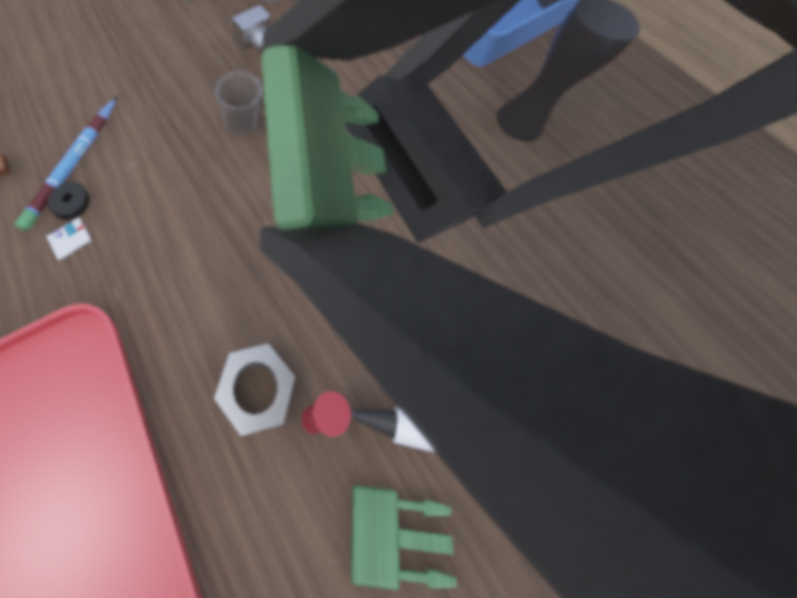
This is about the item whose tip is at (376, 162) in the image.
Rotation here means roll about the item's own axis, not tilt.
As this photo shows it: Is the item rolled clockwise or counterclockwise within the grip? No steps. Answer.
counterclockwise

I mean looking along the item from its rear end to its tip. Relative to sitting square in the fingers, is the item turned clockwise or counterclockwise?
counterclockwise

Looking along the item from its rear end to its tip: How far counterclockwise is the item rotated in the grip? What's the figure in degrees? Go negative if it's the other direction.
12
